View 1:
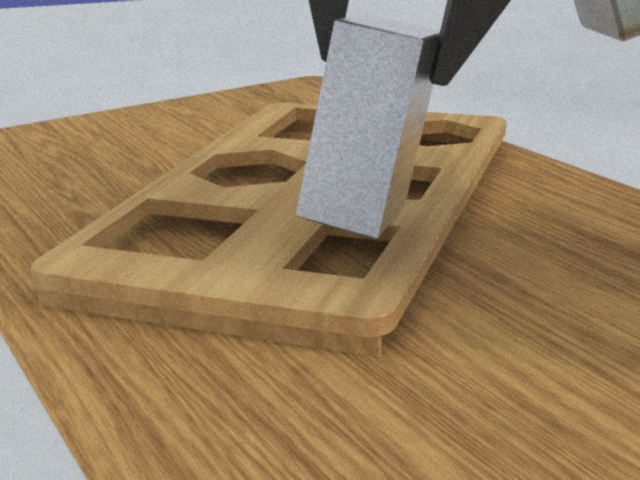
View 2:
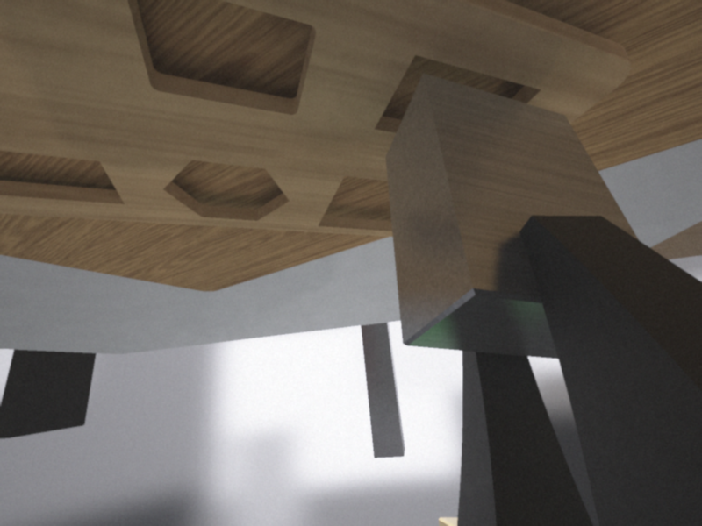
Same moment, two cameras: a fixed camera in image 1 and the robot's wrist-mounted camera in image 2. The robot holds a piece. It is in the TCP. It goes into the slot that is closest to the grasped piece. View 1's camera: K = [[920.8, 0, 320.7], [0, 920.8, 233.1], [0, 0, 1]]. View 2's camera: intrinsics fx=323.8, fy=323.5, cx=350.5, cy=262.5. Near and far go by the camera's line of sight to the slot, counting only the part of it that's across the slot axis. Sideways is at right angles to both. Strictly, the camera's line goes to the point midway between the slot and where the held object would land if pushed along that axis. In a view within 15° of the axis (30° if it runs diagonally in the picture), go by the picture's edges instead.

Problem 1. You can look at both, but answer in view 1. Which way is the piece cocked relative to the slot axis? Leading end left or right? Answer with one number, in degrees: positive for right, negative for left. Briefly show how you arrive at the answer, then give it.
Leading end at (352, 212)
50 mm back along its center line: (384, 67)
If it were straight, that would be at (349, 66)
The difference has a component of 35.1 px right
At about 3.12 px/mm, that's 35.1 / 3.12 = 11.2 mm
Its back end leans asin(11.2 / 50) = 13° that way, so its leading end points left
Final answer: -13
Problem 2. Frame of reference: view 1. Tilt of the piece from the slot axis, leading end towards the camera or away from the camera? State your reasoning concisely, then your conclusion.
If it were straight, the piece would be seen about 68° from end-on
It's seen about 74° from end-on
Its back end leans 74 - 68 = 6° away from the camera, so its leading end points towards the camera
Final answer: towards
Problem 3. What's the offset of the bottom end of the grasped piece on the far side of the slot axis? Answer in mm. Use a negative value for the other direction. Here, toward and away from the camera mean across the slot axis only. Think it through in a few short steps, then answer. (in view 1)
View 1: leading end at (352, 212), slot at (344, 246)
View 2: leading end at (469, 135), slot at (453, 110)
Let g be the gap along the axis, d the offset away from view 1's camera, and s the offset to the right in view 1
s ≈ 3.1 mm
In view 1 it looks 11.4 mm out along the axis: 0.91 g + 0.4 d = 11.4
In view 2 it looks 2.5 mm across the axis (right is positive): -0.89 d + 0.45 s = 2.5
Solving: g = 13.1 mm, d = -1.2 mm
Final answer: -1.2
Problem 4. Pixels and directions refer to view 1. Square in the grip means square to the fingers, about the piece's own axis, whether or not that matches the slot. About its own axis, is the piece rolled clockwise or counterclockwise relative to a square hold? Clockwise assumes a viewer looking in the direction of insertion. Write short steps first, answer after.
Across its leading end, its midline runs from (316, 202) to (389, 222)
Square in the fingers, that would run from (315, 205) to (390, 220)
So it's rolled about 14° clockwise
Final answer: clockwise
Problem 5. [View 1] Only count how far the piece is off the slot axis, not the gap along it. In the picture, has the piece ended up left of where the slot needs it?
No
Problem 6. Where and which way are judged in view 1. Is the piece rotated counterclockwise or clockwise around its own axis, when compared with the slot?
counterclockwise
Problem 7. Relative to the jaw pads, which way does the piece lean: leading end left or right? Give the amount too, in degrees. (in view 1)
0 deg
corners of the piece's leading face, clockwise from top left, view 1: (298, 217), (333, 189), (401, 208), (375, 239)
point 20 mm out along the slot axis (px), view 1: (343, 192)
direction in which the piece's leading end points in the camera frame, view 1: [-0.20, 0.93, 0.31]
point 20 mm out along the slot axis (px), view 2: (466, 161)
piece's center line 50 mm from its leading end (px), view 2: (513, 276)
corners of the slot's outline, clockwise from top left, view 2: (415, 55), (541, 89), (480, 148), (374, 129)
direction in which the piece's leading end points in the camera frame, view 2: [0.00, -0.85, 0.53]
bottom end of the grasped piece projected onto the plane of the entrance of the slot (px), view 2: (460, 102)
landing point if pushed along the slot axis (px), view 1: (353, 247)
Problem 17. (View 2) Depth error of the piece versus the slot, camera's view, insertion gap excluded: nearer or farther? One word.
nearer
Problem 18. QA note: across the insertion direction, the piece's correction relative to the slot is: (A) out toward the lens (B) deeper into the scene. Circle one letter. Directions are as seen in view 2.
B
